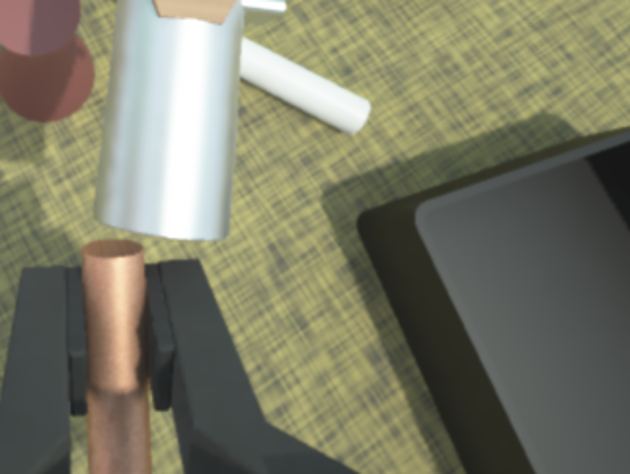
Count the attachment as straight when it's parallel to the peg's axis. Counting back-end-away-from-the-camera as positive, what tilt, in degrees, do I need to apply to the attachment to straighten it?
-7 degrees

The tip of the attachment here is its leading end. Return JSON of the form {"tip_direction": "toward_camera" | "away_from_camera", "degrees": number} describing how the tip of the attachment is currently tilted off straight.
{"tip_direction": "toward_camera", "degrees": 7}

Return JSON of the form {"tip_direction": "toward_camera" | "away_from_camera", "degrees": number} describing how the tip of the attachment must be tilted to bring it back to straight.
{"tip_direction": "away_from_camera", "degrees": 7}

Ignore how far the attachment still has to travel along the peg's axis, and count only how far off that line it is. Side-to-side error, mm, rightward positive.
7.4 mm

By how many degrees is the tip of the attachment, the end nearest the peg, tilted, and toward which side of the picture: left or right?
8° to the left

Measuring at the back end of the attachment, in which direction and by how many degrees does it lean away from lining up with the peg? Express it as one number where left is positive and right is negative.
-8°
